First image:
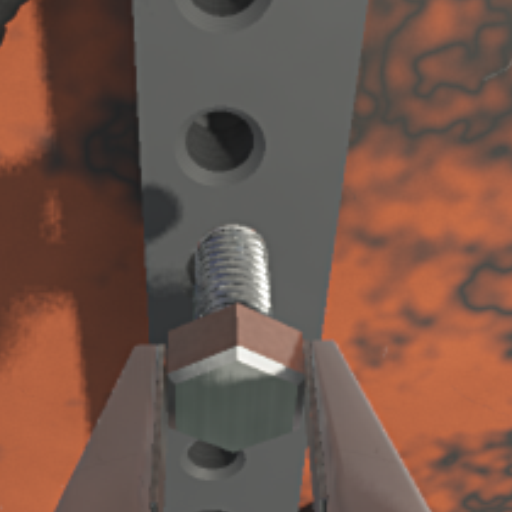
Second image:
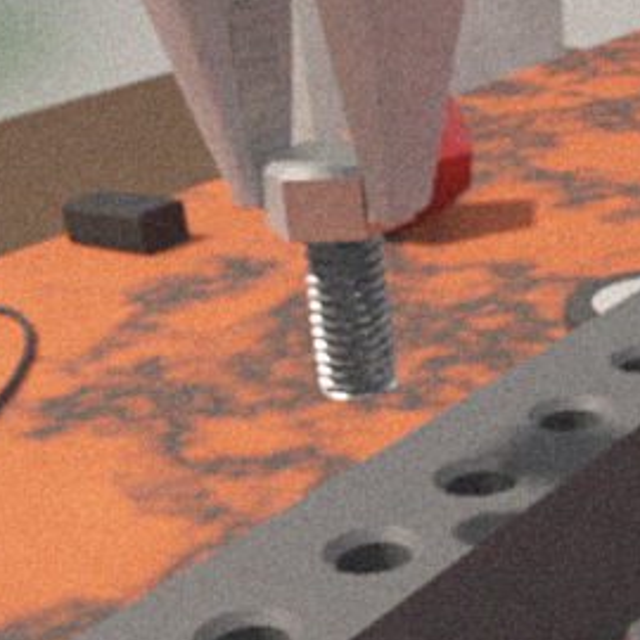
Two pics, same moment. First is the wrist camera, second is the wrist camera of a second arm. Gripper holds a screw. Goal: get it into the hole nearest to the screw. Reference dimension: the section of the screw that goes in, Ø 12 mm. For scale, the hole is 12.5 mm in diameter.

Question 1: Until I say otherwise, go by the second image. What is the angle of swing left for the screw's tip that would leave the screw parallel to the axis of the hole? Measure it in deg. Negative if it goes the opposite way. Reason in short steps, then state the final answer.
Tip at [359, 387]
30 mm back along its center line: [335, 185]
If it were straight, that would be at [331, 185]
The difference has a component of 3.8 px right
At about 7.13 px/mm, that's 3.8 / 7.13 = 0.5 mm
Its tail end leans asin(0.5 / 30) = 1° that way, so its tip points left
Answer: -1
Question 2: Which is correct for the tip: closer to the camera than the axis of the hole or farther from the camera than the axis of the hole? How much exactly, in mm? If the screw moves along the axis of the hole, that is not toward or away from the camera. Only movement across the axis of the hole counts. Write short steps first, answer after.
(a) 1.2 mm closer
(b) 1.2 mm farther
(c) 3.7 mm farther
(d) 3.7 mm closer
The second image: tip at [359, 387], hole at [372, 549]
The first image: tip at [231, 251], hole at [219, 148]
Let g be the gap along the axis, d the offset away from the second image's camera, and s the offset to the right in the second image
s ≈ 1.6 mm
In the second image it looks 24.4 mm out along the axis: 0.89 g + 0.46 d = 24.4
In the first image it looks 1.1 mm across the axis (right is positive): 0.63 d - 0.78 s = 1.1
Solving: g = 25.5 mm, d = 3.7 mm
Answer: c
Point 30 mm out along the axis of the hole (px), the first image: [224, 249]
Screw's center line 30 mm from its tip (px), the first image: [234, 384]
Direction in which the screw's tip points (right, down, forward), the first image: [0.01, -0.71, 0.70]
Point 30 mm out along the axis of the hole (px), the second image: [346, 369]
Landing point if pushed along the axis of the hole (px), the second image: [381, 536]
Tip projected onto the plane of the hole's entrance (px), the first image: [226, 166]
